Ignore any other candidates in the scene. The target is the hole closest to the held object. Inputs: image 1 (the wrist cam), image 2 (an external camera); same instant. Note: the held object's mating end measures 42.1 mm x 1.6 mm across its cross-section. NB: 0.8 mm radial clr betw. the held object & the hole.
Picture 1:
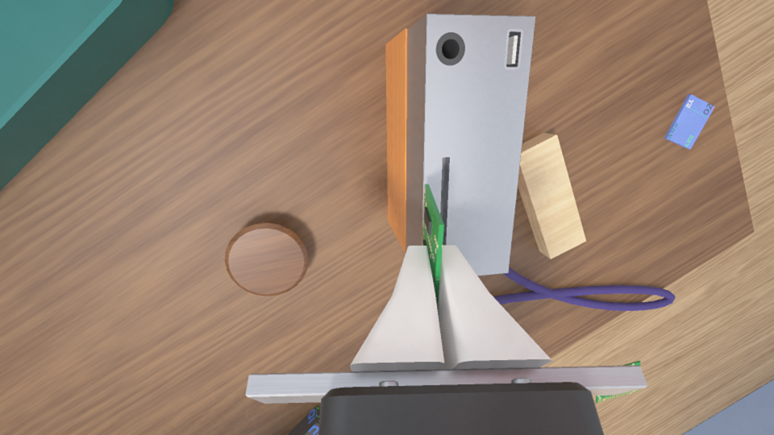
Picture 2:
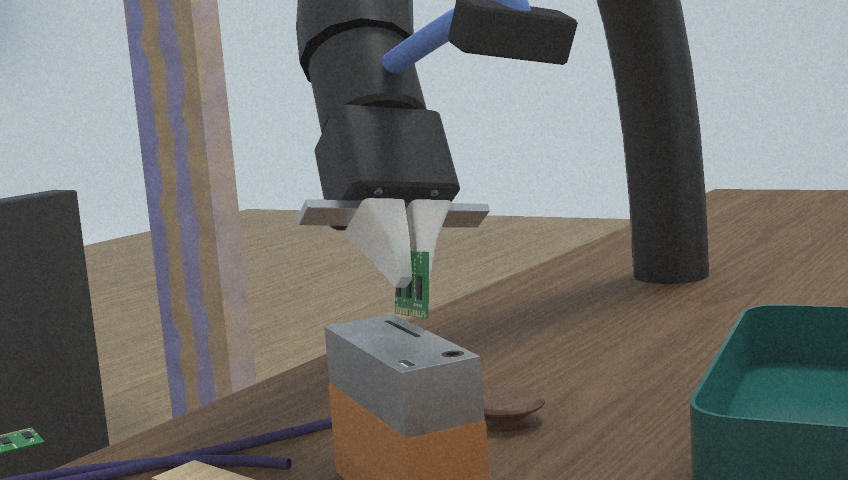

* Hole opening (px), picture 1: (444, 208)
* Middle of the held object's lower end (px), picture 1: (424, 231)
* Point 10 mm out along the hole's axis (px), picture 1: (452, 215)
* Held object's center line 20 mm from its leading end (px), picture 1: (430, 256)
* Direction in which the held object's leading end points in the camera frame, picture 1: [-0.03, -0.43, 0.90]
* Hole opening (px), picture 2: (402, 328)
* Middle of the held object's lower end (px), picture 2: (411, 316)
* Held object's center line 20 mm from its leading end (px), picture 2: (411, 280)
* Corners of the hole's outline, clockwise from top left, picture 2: (383, 321), (389, 320), (421, 336), (416, 337)
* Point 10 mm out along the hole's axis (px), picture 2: (400, 310)
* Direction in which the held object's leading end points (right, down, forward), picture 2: [-0.01, 1.00, 0.00]
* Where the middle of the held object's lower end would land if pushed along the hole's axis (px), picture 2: (411, 322)
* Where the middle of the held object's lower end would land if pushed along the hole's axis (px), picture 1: (422, 228)
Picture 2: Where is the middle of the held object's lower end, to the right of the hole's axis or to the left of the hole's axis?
Right
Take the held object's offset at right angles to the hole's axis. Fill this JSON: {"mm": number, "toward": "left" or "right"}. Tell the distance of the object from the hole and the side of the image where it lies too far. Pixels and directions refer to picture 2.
{"mm": 5.5, "toward": "right"}
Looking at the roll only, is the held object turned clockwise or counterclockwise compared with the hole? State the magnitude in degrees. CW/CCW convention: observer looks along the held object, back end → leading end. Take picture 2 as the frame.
0.0°
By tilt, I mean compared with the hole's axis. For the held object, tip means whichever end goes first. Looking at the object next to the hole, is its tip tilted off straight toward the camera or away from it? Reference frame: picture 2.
Its tip is tilted off toward the camera.
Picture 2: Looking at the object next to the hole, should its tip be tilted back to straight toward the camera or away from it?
Its tip should be tilted back away from the camera.
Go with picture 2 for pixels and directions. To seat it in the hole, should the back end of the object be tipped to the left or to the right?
left
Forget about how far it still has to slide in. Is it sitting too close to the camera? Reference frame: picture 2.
No
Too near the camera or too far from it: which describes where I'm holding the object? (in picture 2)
Too far from it.
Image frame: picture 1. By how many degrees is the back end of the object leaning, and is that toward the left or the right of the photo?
8.1°, toward the left.
